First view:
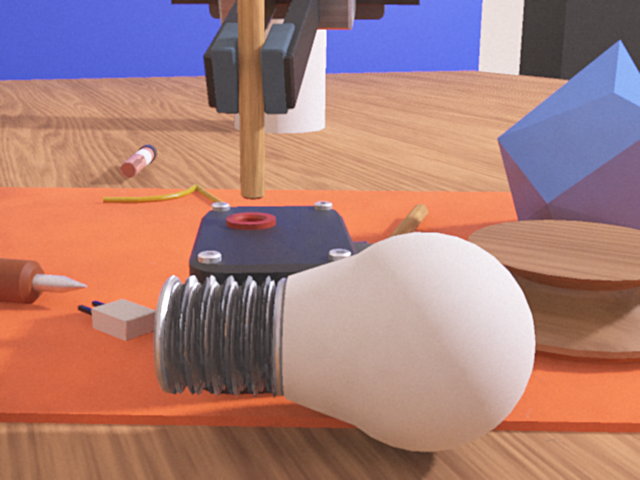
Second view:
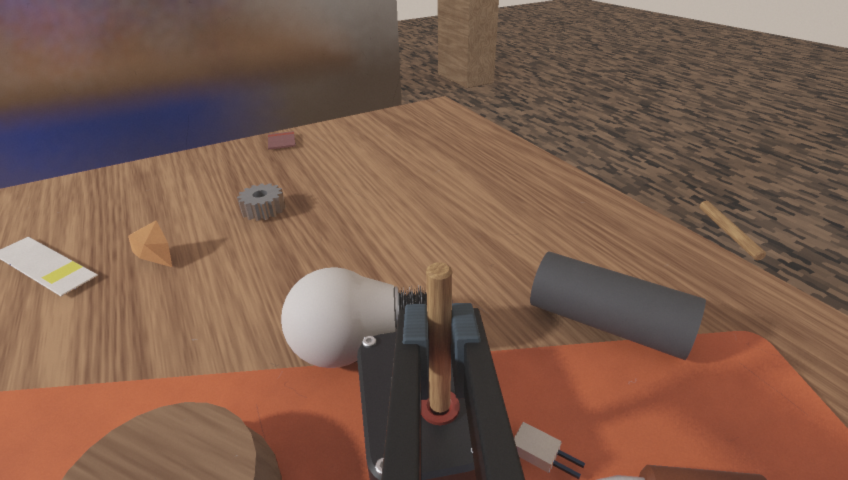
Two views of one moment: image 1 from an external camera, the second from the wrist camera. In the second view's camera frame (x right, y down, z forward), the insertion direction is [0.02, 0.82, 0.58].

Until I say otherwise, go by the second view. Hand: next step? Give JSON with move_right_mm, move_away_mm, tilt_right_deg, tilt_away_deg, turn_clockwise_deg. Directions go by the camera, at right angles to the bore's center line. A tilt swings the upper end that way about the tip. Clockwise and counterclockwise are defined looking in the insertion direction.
{"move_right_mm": -0.1, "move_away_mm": 3.6, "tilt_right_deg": 0, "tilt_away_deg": 1, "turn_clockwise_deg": 0}

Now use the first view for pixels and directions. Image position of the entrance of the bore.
(250, 218)

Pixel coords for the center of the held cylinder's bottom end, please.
(252, 197)

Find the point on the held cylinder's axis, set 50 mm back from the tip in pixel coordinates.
(250, 15)

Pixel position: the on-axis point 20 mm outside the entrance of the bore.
(249, 147)

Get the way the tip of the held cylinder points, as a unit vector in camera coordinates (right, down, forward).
[-0.01, 0.97, 0.25]

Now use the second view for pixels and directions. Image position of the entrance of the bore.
(439, 404)

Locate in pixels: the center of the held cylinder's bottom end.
(440, 404)

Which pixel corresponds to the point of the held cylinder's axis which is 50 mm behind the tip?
(439, 295)

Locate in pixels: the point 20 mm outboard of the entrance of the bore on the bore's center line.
(439, 367)

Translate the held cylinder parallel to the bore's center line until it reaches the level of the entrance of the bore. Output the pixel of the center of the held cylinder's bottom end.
(440, 413)

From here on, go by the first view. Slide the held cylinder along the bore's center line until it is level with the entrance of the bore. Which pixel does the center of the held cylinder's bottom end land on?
(253, 215)

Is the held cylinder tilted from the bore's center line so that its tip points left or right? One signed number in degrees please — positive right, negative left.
0
